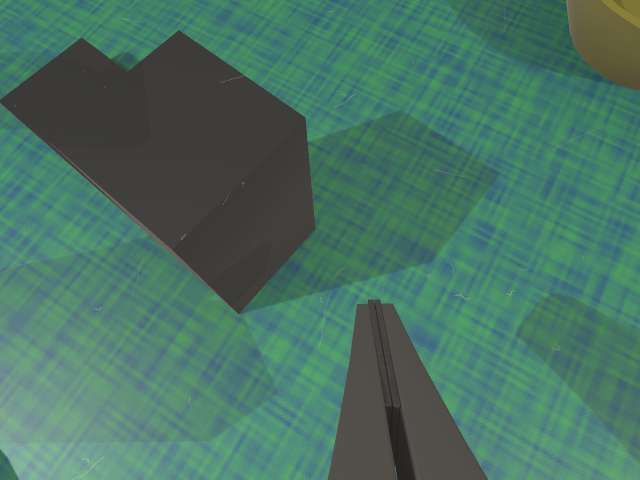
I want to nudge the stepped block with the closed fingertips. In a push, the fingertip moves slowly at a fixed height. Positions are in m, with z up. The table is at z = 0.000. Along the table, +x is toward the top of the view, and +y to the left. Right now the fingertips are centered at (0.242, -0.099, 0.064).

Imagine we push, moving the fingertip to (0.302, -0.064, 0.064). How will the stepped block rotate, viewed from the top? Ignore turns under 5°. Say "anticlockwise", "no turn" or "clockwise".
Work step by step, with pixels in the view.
The push goes from (372, 326) to (237, 111).
In the view, it goes mostly up.
The center of mass is at (179, 173). Projected to the push's height, it's at (137, 110).
The push's line passes right of the center of mass.
Pushing up, right of the center of mass, turns it counterclockwise.
Answer: anticlockwise
